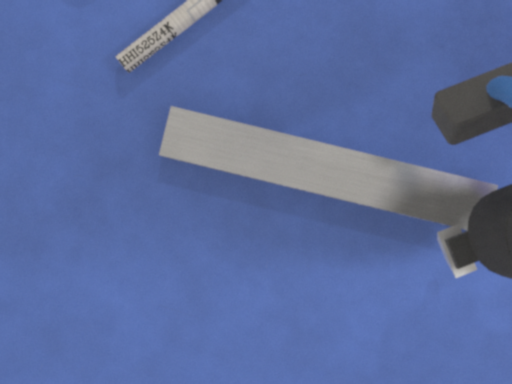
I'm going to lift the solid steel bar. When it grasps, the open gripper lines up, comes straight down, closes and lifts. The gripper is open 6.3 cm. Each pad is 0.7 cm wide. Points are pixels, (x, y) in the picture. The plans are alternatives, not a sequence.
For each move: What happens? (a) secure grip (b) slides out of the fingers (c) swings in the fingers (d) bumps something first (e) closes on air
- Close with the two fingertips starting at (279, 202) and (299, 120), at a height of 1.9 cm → e
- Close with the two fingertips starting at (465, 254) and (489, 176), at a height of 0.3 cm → c
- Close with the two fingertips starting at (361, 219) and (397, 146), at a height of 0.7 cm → c
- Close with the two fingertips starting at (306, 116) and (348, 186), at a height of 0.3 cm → d
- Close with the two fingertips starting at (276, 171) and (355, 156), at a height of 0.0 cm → d
